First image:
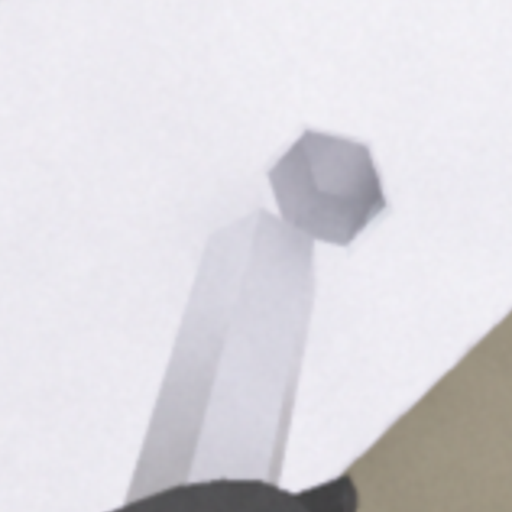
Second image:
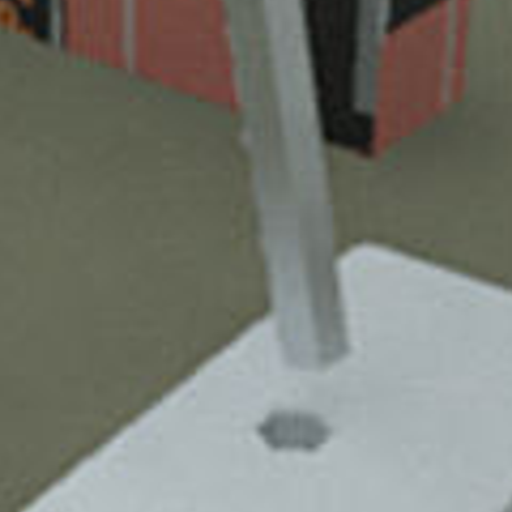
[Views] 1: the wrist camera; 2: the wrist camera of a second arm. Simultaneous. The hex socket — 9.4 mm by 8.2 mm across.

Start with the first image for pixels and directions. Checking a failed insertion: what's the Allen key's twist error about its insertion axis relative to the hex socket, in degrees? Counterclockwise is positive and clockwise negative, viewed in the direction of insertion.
-19.6°
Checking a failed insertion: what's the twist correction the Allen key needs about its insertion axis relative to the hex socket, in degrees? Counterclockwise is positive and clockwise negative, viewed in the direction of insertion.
19.6°
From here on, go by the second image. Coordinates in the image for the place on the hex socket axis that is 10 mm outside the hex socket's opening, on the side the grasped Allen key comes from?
(297, 356)
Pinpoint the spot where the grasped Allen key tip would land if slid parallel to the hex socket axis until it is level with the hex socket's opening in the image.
(312, 413)
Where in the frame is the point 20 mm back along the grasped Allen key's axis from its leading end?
(292, 205)
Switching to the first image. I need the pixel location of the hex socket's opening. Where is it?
(324, 192)
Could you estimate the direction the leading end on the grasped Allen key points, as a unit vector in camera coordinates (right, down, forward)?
[0.12, -0.54, 0.83]
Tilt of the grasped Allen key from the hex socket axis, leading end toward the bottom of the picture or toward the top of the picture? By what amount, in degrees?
0.9° up
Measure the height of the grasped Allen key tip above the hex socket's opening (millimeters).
8.4
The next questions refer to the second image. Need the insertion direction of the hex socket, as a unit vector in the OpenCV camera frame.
[-0.03, 0.82, 0.57]
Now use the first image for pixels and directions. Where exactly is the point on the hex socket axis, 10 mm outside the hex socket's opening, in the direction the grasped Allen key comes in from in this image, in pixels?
(291, 237)
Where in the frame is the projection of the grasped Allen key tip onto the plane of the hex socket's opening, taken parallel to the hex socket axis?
(290, 224)
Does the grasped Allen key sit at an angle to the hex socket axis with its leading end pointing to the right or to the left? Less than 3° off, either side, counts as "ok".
Left
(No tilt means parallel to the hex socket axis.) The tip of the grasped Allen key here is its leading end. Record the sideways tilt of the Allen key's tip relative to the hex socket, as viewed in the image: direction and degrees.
Left, 9.4°
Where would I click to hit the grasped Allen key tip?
(262, 263)
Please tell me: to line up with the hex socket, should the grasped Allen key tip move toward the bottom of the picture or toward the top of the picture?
Up
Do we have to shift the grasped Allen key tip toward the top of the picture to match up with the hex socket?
Yes
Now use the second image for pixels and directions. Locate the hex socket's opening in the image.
(294, 427)
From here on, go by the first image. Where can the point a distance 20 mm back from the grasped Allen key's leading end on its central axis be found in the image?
(233, 379)
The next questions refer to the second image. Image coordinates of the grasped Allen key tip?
(315, 353)
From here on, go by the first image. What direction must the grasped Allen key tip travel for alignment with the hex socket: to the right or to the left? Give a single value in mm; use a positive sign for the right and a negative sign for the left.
2.5
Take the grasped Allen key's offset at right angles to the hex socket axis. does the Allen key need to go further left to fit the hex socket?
no
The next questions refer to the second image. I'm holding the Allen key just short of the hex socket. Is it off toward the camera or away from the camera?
It's off away from the camera.
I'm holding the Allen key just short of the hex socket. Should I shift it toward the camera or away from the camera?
I should shift it toward the camera.
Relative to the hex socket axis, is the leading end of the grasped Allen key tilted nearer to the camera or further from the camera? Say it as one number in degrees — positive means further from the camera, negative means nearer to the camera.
0.5
